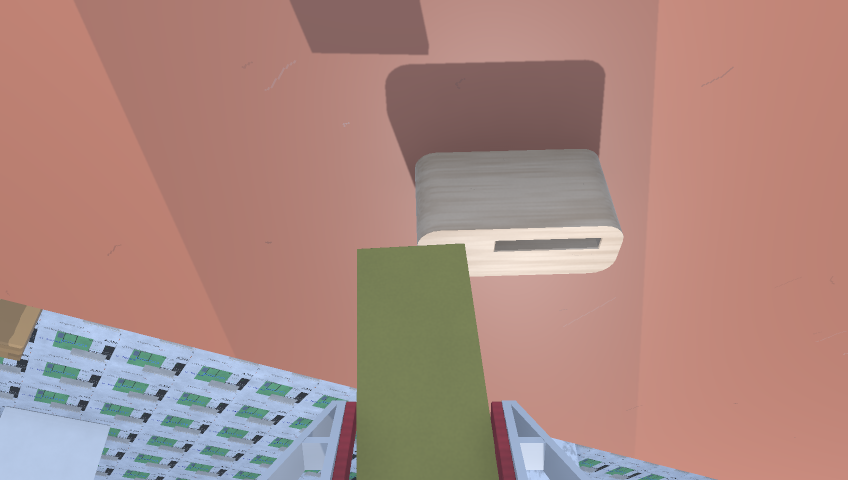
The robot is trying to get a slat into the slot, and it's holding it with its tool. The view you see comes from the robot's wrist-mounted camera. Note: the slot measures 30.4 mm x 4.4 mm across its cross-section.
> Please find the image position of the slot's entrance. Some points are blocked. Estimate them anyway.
(547,244)

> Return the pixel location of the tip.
(411,249)

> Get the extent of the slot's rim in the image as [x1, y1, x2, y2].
[494, 238, 601, 251]

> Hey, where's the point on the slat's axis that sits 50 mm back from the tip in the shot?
(423,424)

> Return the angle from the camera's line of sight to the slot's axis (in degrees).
52°

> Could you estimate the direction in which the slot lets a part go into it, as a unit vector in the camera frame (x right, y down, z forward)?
[-0.03, -0.76, 0.64]

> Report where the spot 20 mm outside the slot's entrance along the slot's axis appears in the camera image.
(559,302)

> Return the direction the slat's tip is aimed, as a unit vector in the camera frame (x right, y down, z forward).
[-0.07, -0.76, 0.65]

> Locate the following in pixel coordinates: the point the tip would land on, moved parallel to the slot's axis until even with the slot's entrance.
(410,233)

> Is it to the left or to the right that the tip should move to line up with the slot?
Right

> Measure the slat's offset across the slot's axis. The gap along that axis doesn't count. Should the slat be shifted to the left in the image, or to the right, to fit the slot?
It should be shifted to the right.

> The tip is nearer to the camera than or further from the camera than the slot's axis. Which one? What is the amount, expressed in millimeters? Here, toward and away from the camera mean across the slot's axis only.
Nearer, 11.9 mm

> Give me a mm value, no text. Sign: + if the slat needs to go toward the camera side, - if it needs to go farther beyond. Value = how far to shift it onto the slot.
-11.9
